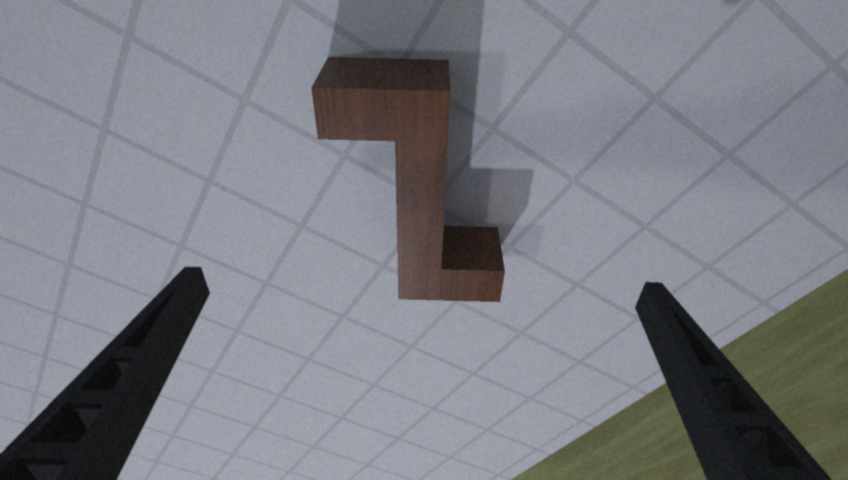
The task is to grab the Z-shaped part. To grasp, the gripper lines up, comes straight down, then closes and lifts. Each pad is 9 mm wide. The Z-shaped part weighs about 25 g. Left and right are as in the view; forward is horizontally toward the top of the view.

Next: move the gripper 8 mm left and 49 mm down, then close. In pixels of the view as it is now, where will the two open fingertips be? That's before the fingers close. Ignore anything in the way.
(236, 179) and (566, 190)

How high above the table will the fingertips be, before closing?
8 mm

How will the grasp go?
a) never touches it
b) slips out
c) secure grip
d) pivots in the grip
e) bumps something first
c
